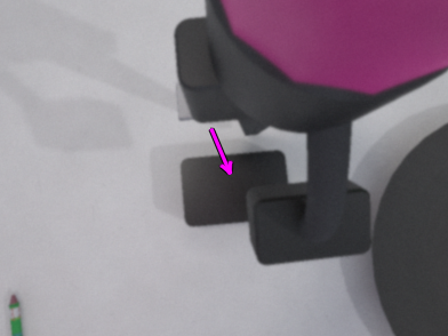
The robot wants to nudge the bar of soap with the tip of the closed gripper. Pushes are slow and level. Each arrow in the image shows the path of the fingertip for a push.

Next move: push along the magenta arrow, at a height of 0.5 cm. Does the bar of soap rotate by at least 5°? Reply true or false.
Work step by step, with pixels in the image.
The push goes from (211, 129) to (229, 172).
In the image, it goes mostly down.
The center of mass is at (234, 188).
The push's line passes through the center of mass.
Pushing down, through the center of mass, slides it with almost no turn.
Answer: false
